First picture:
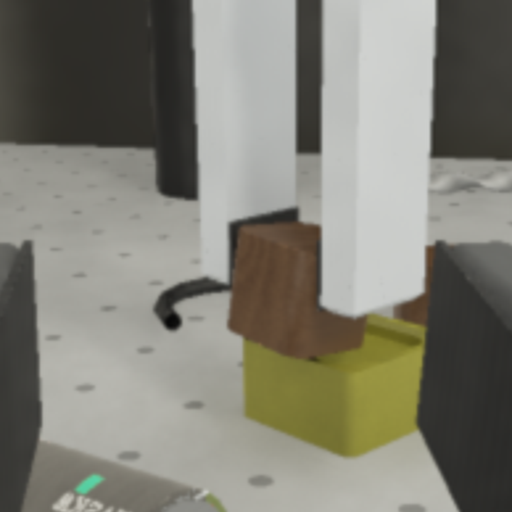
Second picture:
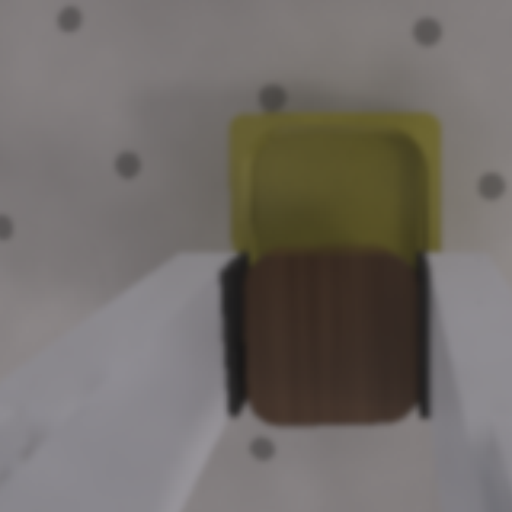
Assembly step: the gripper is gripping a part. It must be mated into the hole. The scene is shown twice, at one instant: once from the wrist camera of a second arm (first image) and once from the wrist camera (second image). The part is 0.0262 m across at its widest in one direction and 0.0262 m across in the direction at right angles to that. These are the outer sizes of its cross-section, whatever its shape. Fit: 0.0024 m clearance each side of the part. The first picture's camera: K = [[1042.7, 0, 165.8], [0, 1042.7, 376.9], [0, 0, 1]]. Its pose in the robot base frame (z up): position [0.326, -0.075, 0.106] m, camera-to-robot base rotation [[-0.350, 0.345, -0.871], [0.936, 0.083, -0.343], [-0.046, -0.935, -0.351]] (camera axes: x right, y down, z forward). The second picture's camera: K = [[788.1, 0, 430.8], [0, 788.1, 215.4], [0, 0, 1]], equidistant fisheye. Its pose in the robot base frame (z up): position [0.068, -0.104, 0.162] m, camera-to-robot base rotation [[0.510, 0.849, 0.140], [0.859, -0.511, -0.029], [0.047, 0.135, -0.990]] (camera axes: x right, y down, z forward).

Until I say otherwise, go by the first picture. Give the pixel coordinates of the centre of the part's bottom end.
[294, 336]

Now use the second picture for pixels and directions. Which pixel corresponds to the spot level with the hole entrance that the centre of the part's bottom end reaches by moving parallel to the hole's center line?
[331, 312]

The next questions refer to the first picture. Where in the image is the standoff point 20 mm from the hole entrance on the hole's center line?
[347, 258]

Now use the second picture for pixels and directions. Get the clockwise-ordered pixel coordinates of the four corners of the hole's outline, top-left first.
[248, 134], [420, 133], [420, 302], [253, 302]

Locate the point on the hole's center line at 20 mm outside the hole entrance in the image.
[325, 237]

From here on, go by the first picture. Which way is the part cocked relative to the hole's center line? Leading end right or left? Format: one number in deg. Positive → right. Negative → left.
-9

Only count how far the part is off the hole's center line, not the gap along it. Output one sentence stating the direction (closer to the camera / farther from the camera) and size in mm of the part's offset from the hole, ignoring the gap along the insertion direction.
The part is 12.0 mm closer to the camera.

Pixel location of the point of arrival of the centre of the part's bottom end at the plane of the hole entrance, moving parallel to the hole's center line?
[294, 352]

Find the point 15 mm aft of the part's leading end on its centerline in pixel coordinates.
[303, 276]

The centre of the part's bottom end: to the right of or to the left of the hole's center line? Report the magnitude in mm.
12.6 mm left

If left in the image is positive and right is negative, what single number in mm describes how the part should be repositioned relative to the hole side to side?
-12.6 mm

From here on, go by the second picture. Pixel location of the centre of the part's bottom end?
[329, 318]

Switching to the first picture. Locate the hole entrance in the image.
[346, 336]

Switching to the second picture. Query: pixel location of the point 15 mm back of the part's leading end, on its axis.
[330, 331]

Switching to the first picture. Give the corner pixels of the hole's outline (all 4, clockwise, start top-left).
[258, 337], [342, 310], [435, 335], [350, 366]

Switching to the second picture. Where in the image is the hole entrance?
[334, 219]

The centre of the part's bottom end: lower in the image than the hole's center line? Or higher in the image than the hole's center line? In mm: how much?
17.3 mm lower

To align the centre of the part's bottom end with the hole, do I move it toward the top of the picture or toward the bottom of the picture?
Up
